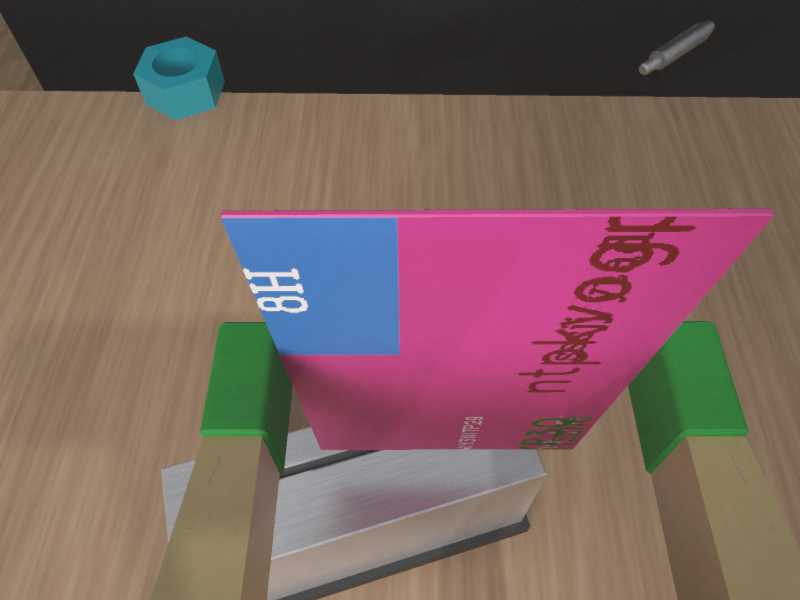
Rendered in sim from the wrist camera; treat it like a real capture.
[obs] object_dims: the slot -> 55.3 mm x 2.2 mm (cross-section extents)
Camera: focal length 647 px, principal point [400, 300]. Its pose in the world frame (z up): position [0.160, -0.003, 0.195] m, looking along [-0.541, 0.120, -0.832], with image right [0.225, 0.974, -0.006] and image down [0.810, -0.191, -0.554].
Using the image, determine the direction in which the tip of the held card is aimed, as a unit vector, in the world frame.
[-0.10, 0.02, -1.00]
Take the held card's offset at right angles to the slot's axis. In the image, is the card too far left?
No
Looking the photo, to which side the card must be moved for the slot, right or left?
Left
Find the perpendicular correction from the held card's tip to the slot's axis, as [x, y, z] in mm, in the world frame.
[-9.6, -10.7, 0.0]
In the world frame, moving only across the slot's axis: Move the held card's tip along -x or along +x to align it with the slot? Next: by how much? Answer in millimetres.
9.6 mm -x
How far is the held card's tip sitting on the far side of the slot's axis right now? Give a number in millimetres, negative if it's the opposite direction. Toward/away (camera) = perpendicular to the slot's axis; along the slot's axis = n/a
-6.3
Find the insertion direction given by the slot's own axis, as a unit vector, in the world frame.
[0.00, 0.00, -1.00]
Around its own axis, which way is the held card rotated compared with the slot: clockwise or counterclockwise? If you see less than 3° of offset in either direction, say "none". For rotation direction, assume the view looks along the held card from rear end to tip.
clockwise
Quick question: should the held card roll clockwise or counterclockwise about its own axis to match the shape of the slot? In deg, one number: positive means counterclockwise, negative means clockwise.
17
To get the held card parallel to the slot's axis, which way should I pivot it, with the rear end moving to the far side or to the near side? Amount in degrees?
6° to the far side
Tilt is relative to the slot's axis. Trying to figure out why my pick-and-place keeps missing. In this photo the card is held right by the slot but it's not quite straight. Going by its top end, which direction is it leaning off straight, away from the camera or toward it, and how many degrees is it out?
Toward the camera, 6°
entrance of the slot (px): [389, 442]
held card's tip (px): [446, 447]
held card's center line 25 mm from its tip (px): [454, 410]
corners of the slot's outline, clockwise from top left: [275, 470], [494, 407], [497, 415], [277, 479]
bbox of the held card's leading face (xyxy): [327, 445, 565, 450]
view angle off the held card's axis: 16°
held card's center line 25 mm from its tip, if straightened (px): [453, 398]
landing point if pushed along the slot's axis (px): [443, 470]
